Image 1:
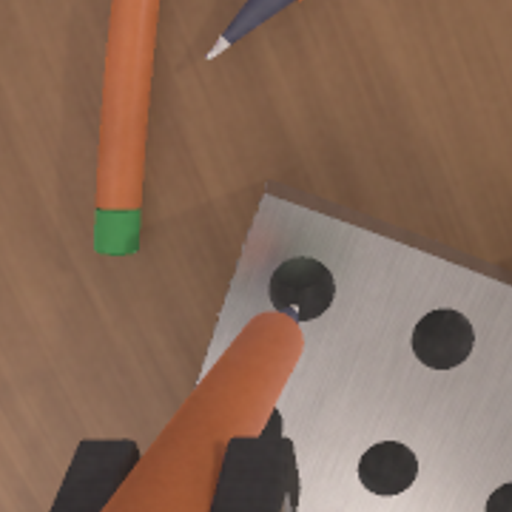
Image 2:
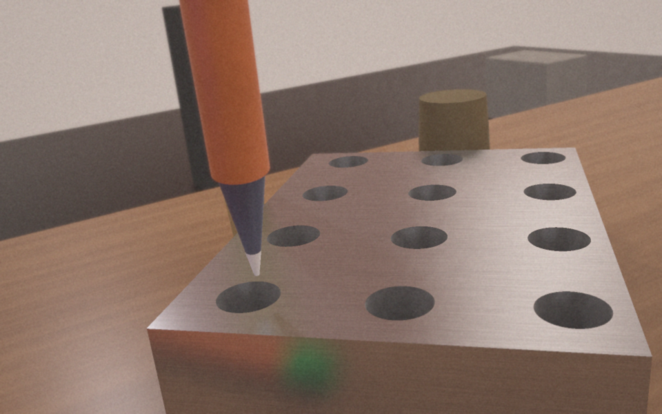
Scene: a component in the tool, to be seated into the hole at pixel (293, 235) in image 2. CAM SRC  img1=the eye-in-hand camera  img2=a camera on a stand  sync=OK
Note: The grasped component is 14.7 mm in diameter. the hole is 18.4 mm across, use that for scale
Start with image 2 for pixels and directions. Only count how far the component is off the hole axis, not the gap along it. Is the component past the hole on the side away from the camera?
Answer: No
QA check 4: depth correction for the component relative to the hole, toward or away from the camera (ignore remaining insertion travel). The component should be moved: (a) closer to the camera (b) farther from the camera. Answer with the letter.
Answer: b
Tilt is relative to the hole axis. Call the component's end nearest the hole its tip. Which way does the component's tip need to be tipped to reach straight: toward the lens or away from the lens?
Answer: Toward the lens, by 10°.
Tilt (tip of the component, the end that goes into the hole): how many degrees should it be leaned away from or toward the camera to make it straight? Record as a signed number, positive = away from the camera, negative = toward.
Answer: -10°
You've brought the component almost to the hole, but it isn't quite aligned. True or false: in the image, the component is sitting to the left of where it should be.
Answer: True
